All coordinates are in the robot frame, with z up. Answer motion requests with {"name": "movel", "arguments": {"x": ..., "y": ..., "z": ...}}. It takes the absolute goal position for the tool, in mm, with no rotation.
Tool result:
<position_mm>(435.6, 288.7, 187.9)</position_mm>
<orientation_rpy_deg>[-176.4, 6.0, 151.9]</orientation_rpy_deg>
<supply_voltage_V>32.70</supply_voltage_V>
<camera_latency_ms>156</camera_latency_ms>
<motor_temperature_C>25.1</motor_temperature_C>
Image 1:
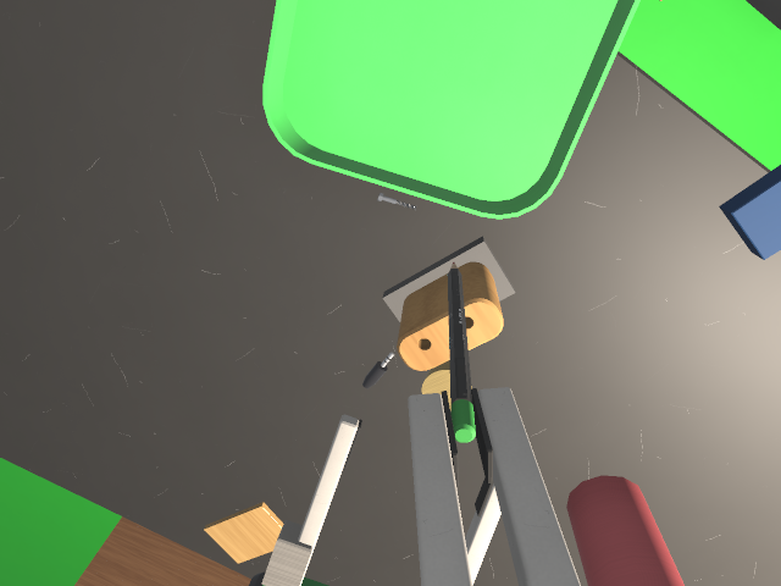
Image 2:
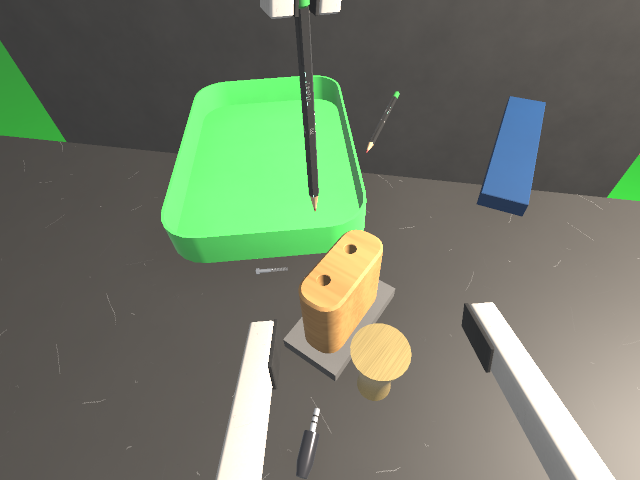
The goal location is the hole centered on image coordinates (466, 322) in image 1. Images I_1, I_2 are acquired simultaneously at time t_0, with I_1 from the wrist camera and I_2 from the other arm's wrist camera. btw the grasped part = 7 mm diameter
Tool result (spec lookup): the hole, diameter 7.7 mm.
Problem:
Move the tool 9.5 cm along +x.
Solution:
{"name": "movel", "arguments": {"x": 530.6, "y": 288.7, "z": 187.9}}
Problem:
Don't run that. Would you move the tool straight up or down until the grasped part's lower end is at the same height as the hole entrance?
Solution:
{"name": "movel", "arguments": {"x": 435.6, "y": 288.7, "z": 186.4}}
